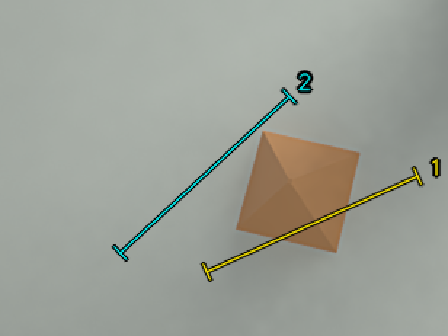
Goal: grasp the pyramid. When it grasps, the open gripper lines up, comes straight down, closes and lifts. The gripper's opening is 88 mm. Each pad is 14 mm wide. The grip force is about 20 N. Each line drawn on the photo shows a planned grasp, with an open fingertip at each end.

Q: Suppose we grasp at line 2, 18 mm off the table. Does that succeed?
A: No
